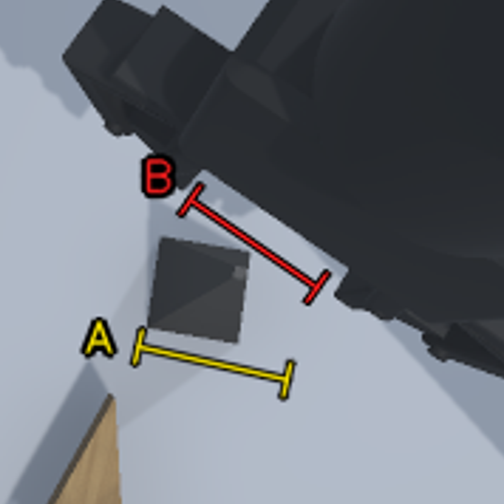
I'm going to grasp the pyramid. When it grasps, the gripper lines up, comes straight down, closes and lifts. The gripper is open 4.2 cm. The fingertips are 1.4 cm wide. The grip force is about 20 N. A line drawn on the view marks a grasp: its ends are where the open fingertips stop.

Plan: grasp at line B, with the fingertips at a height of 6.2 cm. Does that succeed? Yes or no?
No
